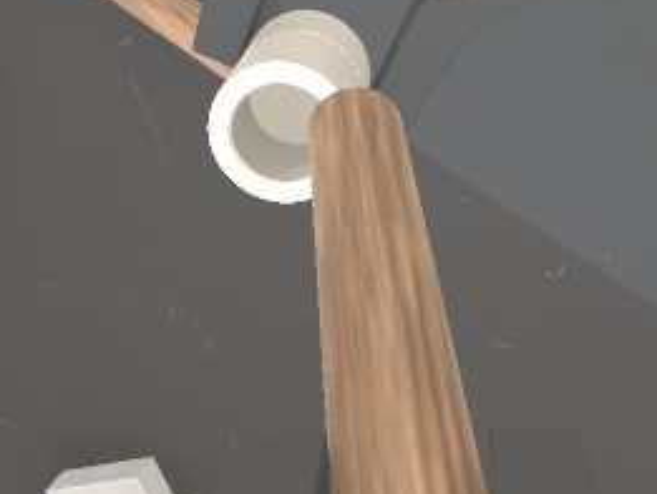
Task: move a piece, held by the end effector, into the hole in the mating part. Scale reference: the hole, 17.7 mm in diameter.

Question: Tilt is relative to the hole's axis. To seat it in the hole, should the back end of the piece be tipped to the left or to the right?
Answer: left
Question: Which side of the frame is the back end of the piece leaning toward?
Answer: Right
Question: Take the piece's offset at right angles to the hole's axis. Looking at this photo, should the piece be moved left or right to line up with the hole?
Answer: It should be moved left.
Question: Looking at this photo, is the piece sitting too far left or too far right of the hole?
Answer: It's sitting too far right.
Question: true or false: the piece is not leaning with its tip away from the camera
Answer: true
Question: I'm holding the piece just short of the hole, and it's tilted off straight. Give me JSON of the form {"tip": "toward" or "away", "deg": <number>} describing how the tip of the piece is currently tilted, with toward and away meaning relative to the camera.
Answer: {"tip": "toward", "deg": 6.1}
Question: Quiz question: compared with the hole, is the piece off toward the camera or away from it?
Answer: Toward it
